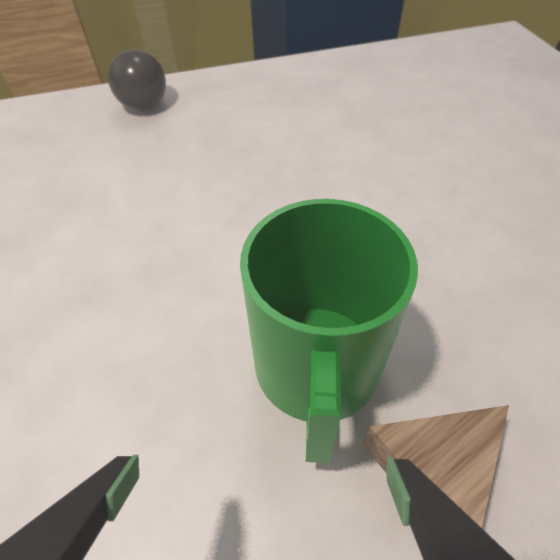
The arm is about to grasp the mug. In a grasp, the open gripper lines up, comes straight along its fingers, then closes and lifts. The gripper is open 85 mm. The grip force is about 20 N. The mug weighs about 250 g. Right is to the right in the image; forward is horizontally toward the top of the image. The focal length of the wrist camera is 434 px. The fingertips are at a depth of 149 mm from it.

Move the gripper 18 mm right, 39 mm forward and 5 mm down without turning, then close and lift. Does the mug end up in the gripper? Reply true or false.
false

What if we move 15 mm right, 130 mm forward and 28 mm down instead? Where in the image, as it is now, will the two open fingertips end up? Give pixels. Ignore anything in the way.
[223, 241] and [371, 241]

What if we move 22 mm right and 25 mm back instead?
[193, 550] and [470, 555]

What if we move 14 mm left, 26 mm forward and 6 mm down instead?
[122, 400] and [338, 401]

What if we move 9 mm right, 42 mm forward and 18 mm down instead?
[190, 375] and [386, 376]

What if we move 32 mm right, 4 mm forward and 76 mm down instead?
[249, 496] and [423, 499]

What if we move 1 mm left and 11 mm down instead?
[144, 473] and [377, 476]

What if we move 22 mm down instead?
[155, 480] and [376, 483]
